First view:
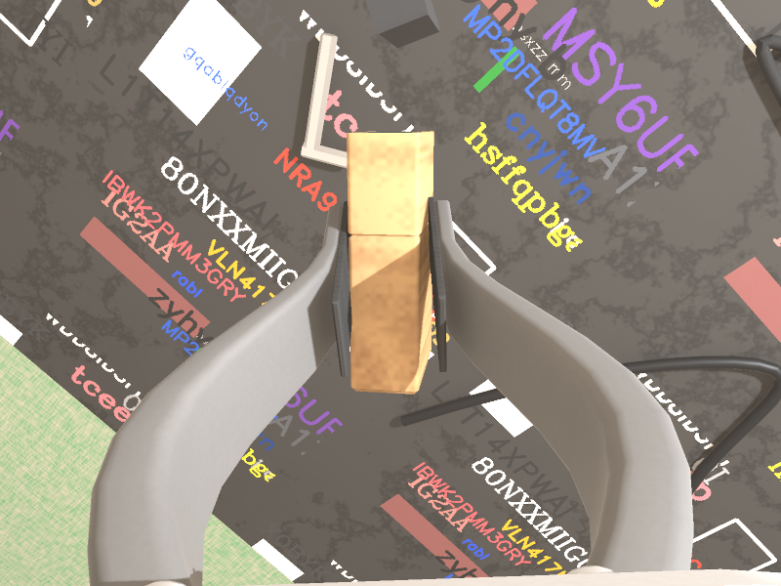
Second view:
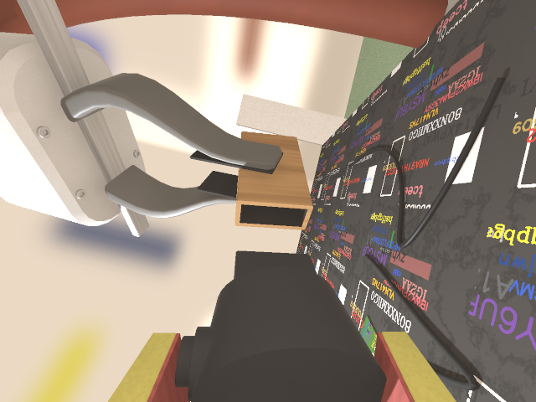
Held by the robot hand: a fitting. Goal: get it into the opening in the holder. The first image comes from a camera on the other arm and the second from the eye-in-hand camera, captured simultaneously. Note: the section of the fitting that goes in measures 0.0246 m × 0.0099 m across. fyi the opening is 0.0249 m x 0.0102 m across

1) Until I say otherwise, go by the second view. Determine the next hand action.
Swing the fitting's tail end 4 degrees left and 19 degrees away from the camera, pivoting on its tip. Move the fitting 2 mm right and 3 mm towards the camera. Then push it straight in.
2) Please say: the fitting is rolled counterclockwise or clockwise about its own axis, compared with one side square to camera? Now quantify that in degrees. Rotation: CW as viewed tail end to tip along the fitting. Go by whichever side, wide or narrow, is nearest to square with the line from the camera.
15 degrees clockwise
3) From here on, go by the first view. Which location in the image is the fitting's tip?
(411, 32)
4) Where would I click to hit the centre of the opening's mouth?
(393, 131)
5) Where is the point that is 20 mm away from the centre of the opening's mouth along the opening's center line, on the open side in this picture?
(393, 27)
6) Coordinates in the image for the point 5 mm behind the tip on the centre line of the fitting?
(403, 7)
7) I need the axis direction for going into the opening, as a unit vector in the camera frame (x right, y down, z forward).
[0.00, 0.97, 0.24]
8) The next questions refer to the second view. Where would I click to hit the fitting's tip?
(271, 263)
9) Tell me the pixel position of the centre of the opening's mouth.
(273, 216)
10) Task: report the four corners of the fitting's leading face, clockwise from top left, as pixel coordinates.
(237, 250), (307, 254), (302, 275), (235, 273)
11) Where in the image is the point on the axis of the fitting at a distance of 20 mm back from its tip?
(278, 310)
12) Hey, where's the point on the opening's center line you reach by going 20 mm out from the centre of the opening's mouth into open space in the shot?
(276, 260)
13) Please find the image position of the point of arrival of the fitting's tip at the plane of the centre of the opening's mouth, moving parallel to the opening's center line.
(269, 222)
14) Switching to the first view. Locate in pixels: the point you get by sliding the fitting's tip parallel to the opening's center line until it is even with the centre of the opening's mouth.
(411, 131)
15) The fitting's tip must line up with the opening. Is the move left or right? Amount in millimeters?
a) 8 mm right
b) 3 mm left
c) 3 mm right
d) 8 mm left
b
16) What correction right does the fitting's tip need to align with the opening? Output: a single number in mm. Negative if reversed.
-3
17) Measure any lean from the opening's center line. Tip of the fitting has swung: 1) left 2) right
2
